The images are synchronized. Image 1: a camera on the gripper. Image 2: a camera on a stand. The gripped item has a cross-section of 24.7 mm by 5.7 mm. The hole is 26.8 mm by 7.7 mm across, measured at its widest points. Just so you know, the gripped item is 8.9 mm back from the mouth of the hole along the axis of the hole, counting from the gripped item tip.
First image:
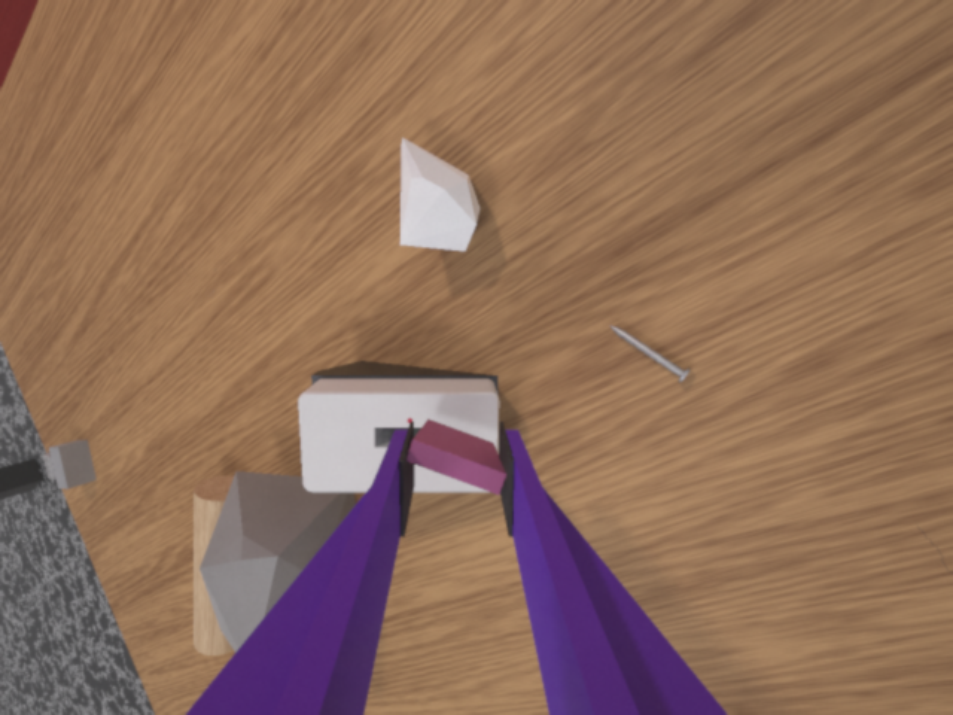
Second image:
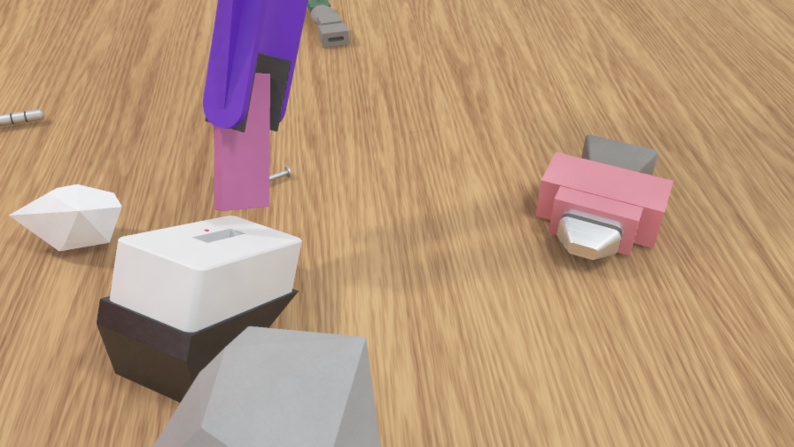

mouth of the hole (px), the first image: (410, 437)
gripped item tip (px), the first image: (458, 438)
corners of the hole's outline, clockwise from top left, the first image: (374, 427), (446, 427), (446, 447), (374, 447)
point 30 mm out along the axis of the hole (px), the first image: (402, 467)
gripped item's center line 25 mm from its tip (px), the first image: (457, 448)
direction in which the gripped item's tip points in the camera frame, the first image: [0.01, 0.01, 1.00]
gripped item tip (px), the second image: (242, 208)
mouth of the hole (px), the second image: (219, 235)
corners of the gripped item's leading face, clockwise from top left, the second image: (214, 209), (261, 205), (269, 206), (222, 211)
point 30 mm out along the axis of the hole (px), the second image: (232, 164)
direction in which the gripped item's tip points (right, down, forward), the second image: [-0.03, 0.99, 0.16]
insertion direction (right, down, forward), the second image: [-0.22, 0.95, 0.22]
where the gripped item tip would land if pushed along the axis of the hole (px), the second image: (238, 227)
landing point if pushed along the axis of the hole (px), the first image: (457, 430)
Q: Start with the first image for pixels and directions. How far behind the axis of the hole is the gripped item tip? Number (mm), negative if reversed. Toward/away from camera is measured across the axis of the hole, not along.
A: -5
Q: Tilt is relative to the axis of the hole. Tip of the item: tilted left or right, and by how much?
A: Right by 2°
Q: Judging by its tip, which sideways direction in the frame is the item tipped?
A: Right
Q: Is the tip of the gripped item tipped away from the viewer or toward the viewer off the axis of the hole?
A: away
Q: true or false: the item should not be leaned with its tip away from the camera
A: true
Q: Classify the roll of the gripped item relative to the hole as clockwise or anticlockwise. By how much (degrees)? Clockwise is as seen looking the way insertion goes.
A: clockwise, 20°
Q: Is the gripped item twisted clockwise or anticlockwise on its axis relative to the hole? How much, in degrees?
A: clockwise, 20°
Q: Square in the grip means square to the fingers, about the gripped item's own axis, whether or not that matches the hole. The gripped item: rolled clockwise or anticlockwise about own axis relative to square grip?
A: clockwise
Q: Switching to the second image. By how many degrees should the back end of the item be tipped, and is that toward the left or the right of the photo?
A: 10°, toward the right.
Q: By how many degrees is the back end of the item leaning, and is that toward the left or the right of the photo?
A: 10°, toward the left.
